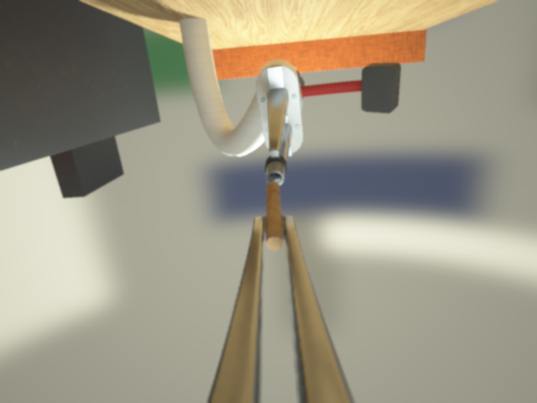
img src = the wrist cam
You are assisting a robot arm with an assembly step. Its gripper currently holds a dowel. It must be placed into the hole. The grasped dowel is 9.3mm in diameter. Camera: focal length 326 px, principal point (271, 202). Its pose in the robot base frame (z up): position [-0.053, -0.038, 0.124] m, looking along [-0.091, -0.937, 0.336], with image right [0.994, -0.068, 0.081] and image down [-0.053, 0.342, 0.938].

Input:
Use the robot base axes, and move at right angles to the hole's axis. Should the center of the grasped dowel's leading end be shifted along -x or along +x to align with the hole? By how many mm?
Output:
1.2 mm +x
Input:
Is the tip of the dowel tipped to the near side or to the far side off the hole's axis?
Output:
far side
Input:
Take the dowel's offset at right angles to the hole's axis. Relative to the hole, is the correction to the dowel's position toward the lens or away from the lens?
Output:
Toward the lens
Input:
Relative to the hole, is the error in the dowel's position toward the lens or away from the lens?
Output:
Away from the lens
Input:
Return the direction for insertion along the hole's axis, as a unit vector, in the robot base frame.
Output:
[0.00, -0.97, -0.24]
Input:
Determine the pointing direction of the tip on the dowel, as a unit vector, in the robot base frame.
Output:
[-0.06, -0.98, -0.19]
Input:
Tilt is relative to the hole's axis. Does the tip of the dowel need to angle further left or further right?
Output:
Further right
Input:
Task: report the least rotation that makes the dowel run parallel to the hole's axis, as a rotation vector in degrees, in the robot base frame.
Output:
[3, -1, 3]
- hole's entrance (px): (274, 178)
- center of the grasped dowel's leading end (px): (272, 187)
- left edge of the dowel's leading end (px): (266, 186)
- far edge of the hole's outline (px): (274, 185)
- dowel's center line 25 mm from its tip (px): (273, 205)
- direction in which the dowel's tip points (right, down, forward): [-0.01, -0.51, 0.86]
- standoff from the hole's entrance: 8.4 mm
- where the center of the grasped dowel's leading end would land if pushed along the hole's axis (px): (273, 181)
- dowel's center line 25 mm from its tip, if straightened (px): (271, 207)
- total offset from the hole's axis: 2.4 mm
